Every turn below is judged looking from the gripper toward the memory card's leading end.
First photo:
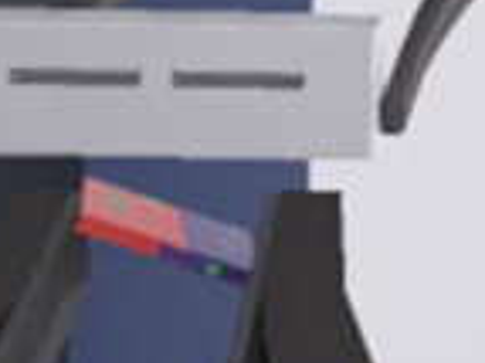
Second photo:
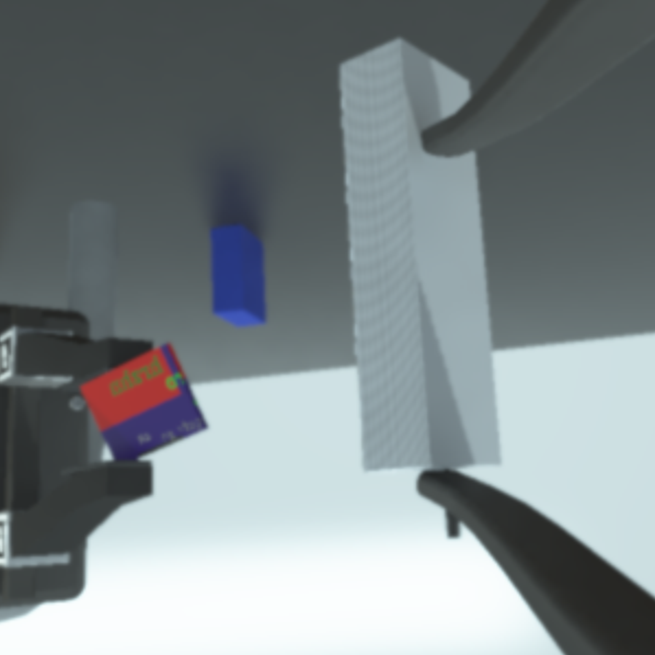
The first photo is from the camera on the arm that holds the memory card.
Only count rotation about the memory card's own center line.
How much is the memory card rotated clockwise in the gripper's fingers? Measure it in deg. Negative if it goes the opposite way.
21
